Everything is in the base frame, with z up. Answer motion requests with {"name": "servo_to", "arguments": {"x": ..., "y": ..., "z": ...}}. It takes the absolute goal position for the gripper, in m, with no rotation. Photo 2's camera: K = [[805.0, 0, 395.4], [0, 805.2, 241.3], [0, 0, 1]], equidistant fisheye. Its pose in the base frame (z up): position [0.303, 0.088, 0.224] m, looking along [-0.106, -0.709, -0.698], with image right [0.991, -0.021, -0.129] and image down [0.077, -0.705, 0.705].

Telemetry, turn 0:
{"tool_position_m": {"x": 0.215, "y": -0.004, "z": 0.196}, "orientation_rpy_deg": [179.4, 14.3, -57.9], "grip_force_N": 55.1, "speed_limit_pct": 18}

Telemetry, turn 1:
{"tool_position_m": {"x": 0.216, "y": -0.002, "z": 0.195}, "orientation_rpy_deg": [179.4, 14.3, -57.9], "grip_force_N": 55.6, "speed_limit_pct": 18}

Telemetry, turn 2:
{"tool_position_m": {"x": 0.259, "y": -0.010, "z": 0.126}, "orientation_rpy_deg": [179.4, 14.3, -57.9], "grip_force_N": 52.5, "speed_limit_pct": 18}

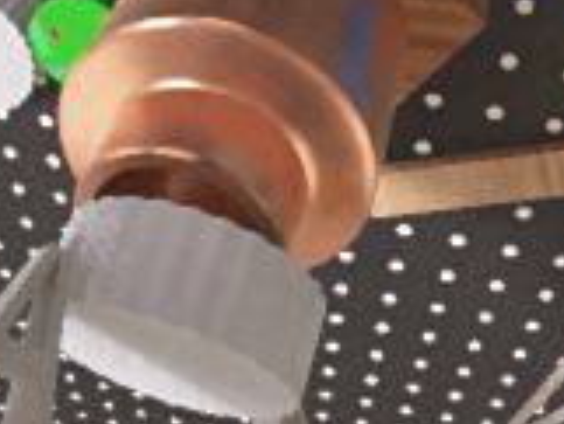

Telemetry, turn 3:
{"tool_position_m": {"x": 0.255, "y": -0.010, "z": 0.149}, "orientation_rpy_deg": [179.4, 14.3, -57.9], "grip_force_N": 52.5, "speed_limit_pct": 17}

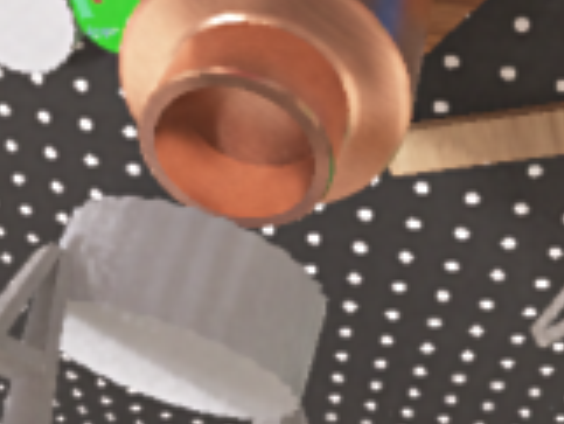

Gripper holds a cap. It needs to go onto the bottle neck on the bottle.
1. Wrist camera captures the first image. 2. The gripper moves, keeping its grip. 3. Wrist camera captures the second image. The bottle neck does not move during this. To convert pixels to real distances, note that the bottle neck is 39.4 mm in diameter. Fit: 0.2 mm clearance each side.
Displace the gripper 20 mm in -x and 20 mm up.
{"name": "servo_to", "arguments": {"x": 0.235, "y": -0.010, "z": 0.169}}
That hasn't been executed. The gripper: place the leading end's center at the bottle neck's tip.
{"name": "servo_to", "arguments": {"x": 0.253, "y": -0.009, "z": 0.120}}
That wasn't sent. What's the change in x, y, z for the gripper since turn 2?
{"x": -0.004, "y": 0.000, "z": 0.023}
